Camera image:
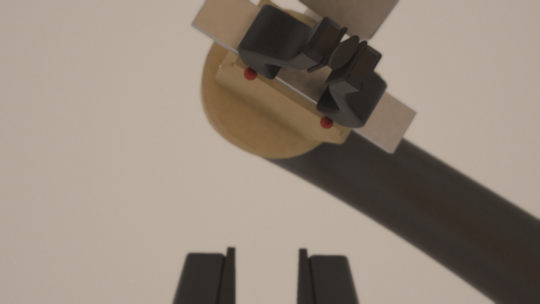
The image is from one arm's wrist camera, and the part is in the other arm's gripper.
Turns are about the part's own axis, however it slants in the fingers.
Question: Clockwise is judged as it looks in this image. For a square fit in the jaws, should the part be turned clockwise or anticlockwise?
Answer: Anticlockwise
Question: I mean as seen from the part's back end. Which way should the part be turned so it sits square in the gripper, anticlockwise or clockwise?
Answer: Clockwise
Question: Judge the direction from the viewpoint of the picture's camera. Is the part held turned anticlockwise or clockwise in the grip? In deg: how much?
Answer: 4° clockwise
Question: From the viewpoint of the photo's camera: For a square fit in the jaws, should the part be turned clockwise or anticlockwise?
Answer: Anticlockwise
